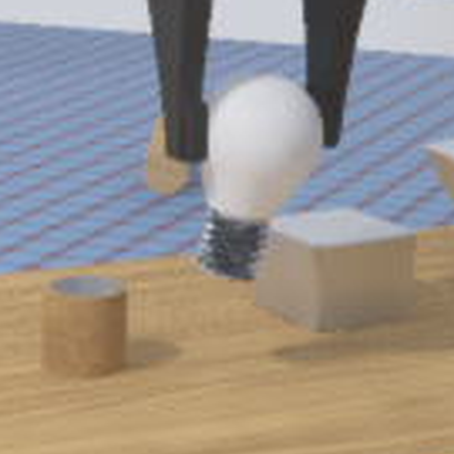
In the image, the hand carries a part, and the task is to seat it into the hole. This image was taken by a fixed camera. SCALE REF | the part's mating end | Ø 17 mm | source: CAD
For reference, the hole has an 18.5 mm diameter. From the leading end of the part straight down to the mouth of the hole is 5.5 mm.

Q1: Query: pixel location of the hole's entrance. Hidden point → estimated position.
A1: [84, 285]

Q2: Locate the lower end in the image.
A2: [224, 273]

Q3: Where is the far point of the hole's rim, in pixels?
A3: [86, 276]

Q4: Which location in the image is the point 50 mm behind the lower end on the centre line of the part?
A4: [269, 86]

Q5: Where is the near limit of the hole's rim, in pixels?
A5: [83, 295]

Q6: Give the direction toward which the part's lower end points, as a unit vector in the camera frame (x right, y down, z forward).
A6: [-0.20, 0.96, 0.22]

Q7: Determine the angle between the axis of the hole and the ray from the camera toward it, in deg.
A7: 74°

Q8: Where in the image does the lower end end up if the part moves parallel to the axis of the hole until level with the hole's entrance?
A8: [224, 293]

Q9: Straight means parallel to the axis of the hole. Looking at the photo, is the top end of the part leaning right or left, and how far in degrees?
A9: Right, 12°

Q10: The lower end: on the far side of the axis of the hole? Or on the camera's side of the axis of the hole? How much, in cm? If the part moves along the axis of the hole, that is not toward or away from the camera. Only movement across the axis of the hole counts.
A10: Hard to tell from this view: somewhere between 1.10 cm to the camera's side and 0.30 cm to the far side. I'd look again from closer, or from another side.
